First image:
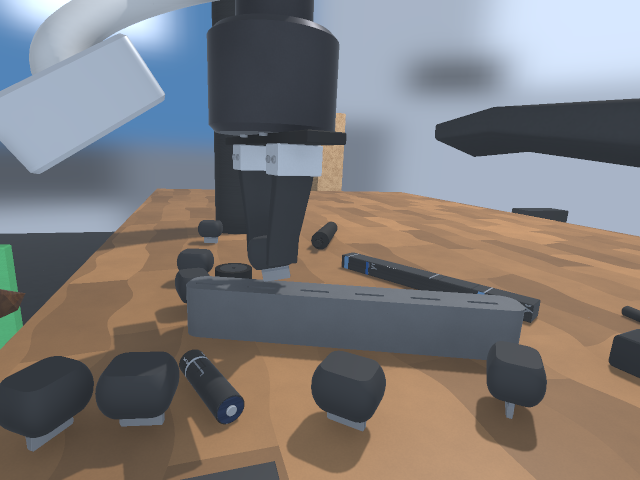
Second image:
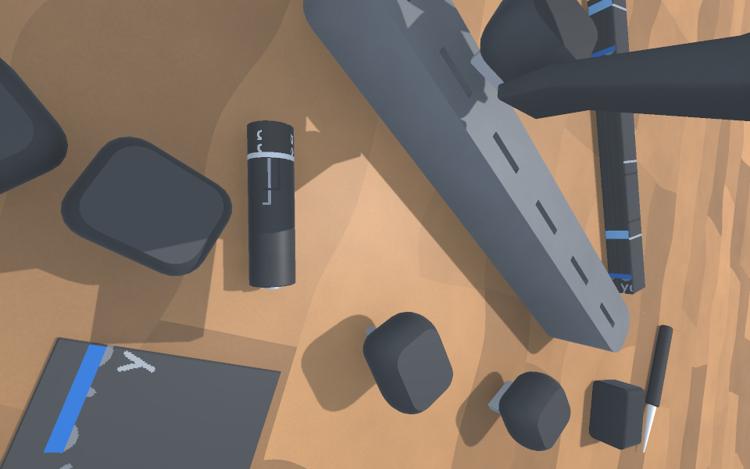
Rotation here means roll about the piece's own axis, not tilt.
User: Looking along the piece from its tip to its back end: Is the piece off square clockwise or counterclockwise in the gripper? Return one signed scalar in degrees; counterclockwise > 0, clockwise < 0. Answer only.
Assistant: 30
